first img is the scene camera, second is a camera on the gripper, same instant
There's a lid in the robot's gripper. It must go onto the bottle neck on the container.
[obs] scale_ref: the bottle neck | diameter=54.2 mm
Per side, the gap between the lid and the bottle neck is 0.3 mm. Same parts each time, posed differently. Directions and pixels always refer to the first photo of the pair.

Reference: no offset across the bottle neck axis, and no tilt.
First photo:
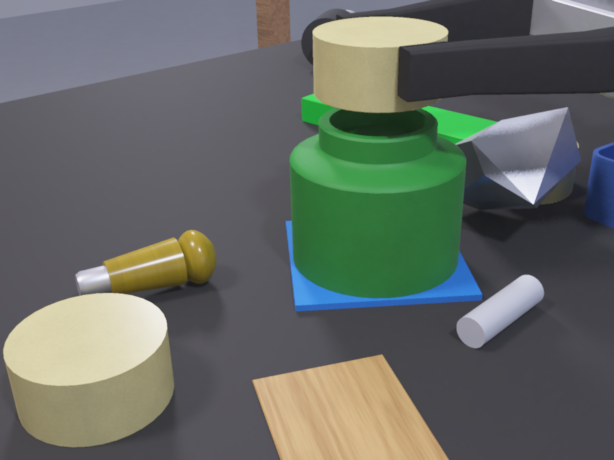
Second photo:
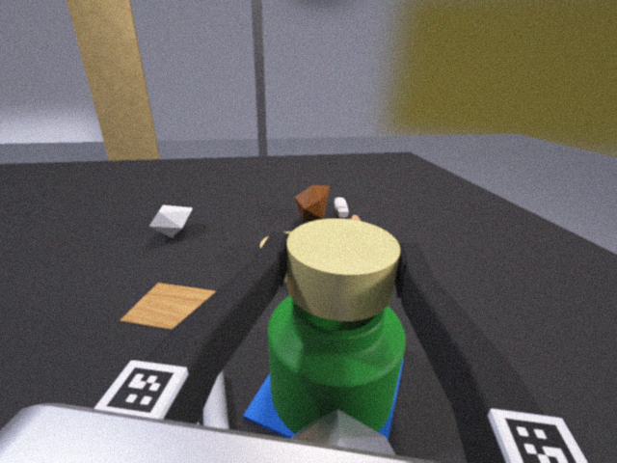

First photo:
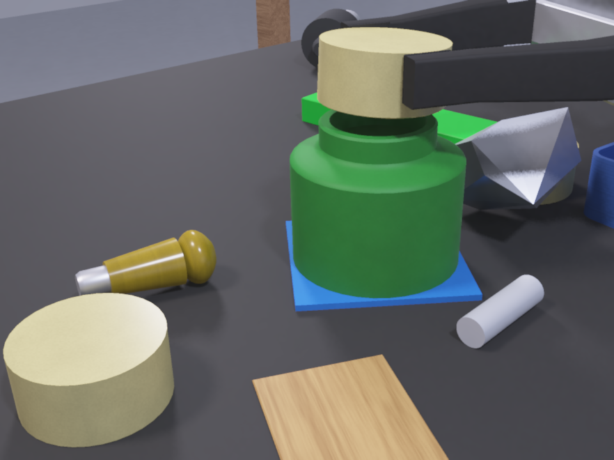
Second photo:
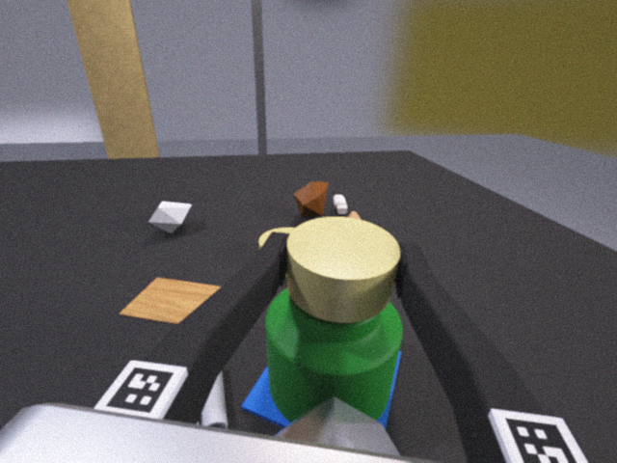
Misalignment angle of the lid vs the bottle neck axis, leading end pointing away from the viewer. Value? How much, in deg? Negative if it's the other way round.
-3

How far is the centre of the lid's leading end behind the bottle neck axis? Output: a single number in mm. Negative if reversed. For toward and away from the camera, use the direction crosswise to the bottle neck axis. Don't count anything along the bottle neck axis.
+2.3

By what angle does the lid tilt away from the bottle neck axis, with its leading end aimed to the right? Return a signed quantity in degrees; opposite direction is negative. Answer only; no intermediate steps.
-3

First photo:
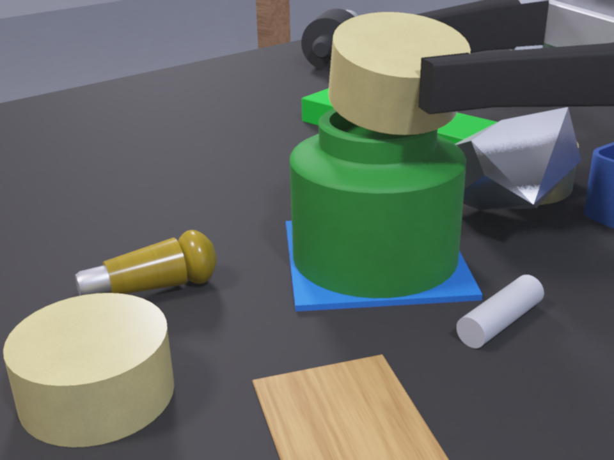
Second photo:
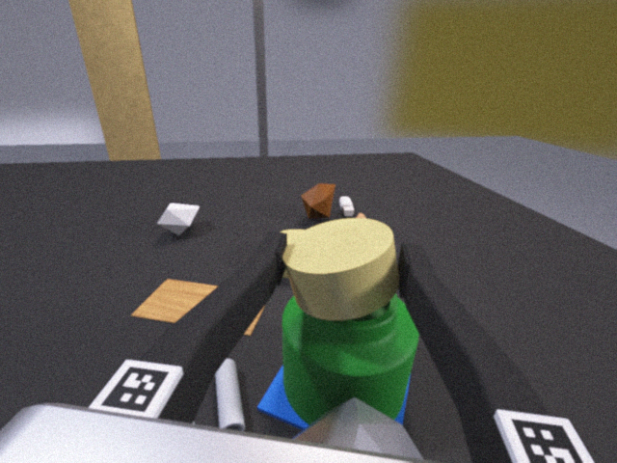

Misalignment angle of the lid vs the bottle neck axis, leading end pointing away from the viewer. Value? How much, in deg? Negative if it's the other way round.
+14

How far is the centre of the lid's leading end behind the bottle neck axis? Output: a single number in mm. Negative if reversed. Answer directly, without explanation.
-1.6

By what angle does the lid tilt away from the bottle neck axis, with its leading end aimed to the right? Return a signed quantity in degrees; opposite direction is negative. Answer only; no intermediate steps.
-6

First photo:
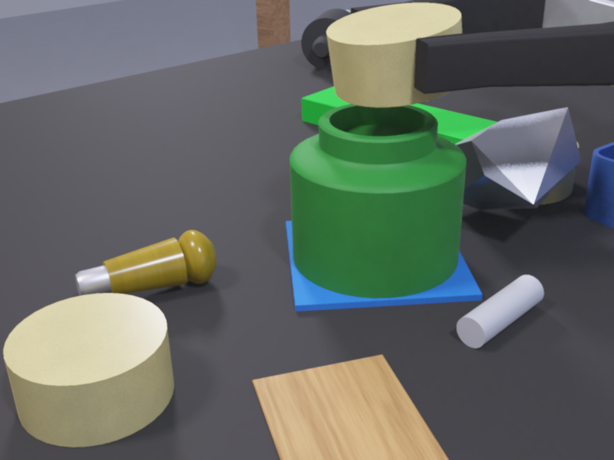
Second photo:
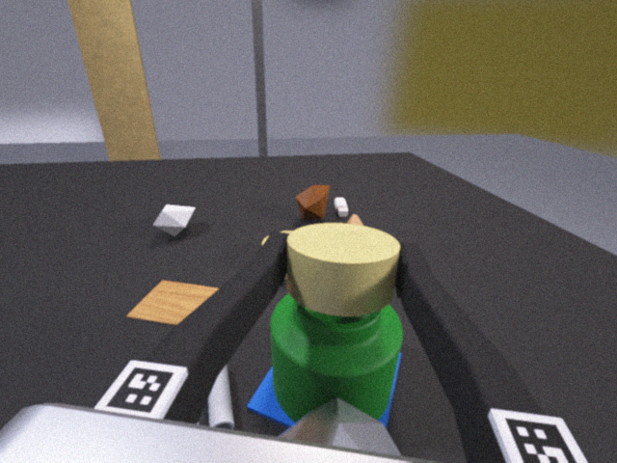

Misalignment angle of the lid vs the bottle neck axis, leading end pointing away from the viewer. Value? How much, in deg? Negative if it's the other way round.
+4

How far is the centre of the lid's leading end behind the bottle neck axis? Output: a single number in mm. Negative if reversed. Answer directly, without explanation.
+4.7

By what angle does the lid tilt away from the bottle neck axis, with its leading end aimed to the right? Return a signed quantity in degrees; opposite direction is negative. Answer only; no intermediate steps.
+7
